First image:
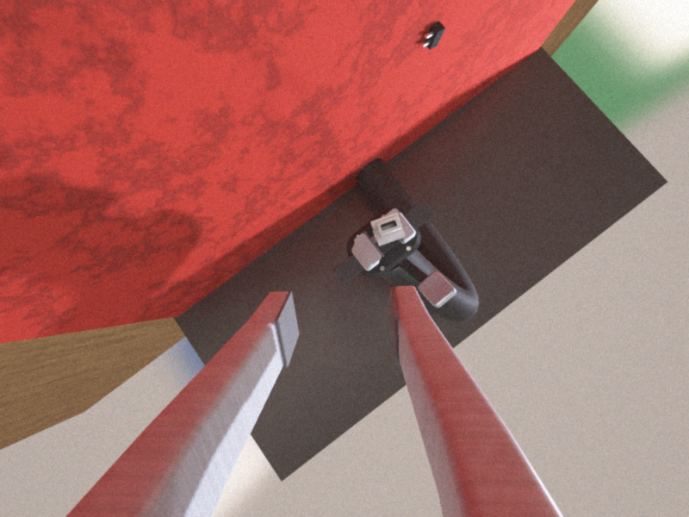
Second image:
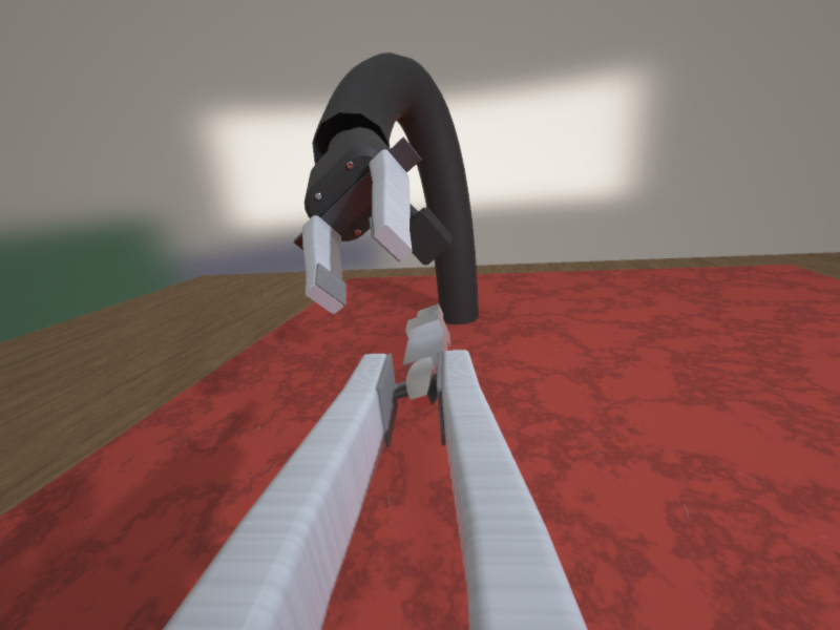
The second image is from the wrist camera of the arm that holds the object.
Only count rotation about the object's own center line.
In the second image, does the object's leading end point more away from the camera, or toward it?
Away

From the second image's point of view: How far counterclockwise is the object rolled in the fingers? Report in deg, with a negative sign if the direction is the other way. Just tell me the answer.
18
